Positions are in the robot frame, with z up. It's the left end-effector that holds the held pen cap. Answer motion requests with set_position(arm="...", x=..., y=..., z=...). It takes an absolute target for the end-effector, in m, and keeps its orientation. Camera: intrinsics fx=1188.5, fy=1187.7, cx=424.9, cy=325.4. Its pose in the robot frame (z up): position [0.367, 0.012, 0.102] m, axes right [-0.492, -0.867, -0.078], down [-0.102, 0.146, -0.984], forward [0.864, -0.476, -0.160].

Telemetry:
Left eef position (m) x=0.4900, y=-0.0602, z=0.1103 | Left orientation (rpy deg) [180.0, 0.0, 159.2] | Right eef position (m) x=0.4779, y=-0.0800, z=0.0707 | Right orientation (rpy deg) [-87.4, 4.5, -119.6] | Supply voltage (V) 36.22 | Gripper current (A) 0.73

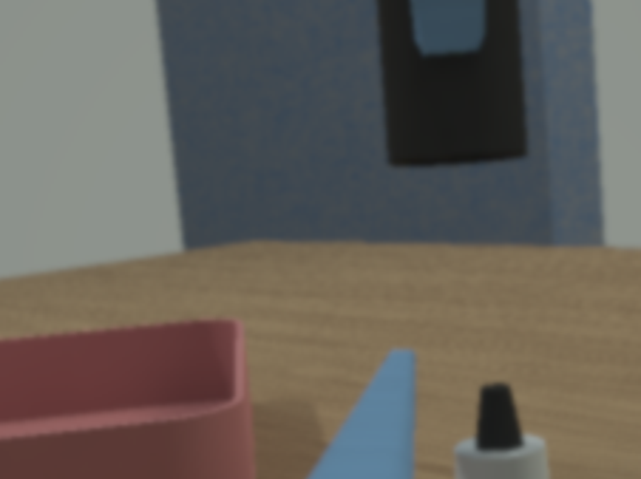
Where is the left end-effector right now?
x=0.4900, y=-0.0602, z=0.1103
